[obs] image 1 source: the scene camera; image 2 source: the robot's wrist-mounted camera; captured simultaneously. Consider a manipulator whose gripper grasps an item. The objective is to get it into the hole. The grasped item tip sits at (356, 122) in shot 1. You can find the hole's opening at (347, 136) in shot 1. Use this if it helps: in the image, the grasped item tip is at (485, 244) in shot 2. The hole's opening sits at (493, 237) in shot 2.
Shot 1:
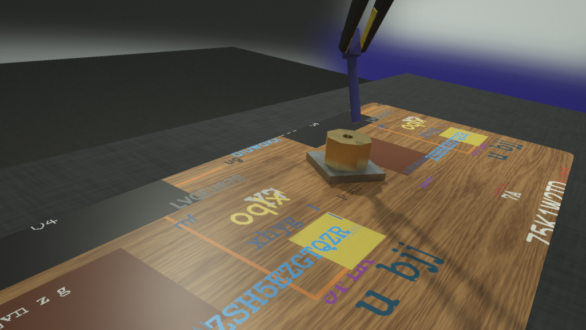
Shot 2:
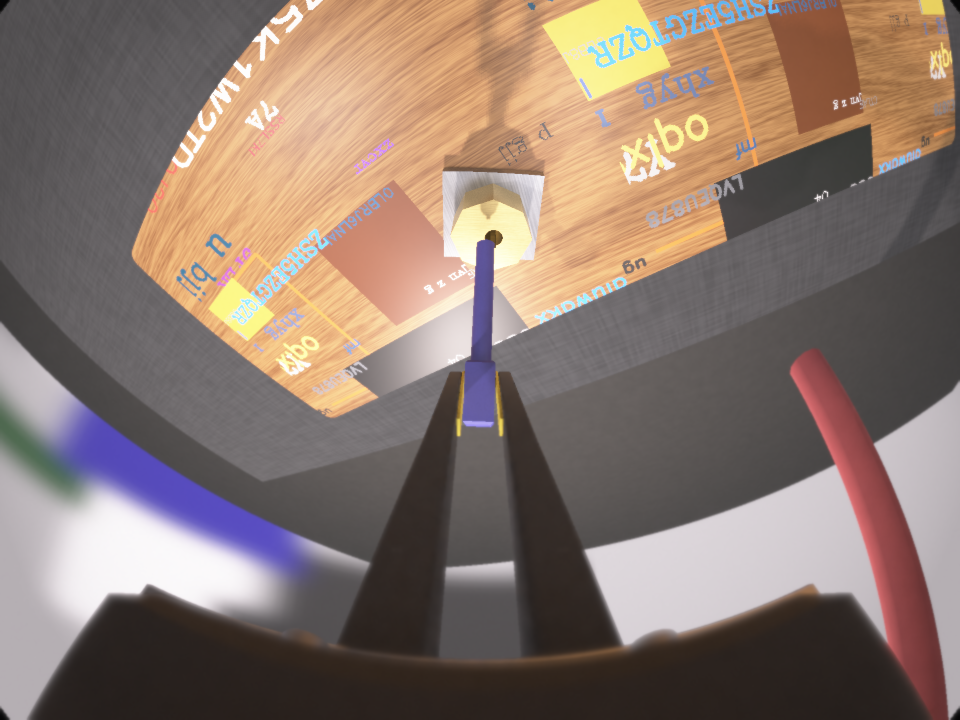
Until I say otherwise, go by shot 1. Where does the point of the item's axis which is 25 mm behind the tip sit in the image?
(354, 93)

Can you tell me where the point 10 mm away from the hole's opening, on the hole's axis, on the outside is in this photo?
(349, 125)

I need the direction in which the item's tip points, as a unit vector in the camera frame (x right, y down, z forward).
[0.06, 1.00, -0.06]

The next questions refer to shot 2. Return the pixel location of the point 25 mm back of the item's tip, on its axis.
(483, 294)

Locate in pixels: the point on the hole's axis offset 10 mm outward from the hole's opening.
(493, 247)

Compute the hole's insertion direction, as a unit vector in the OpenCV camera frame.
[0.02, -0.73, 0.69]

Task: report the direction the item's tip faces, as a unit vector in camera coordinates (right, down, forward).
[0.04, -0.97, 0.25]

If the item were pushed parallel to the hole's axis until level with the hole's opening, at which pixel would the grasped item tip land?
(485, 231)

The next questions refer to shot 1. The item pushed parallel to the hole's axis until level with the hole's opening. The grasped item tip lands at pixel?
(353, 137)

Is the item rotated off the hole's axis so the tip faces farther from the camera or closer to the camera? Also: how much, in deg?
26° closer

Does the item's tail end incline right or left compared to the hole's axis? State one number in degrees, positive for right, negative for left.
-13

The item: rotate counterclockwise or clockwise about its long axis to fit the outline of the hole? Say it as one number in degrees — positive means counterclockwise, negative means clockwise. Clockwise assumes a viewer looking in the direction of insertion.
-2

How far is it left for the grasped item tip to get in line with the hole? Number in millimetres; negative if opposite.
5.2

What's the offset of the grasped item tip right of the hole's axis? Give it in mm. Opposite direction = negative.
5.2
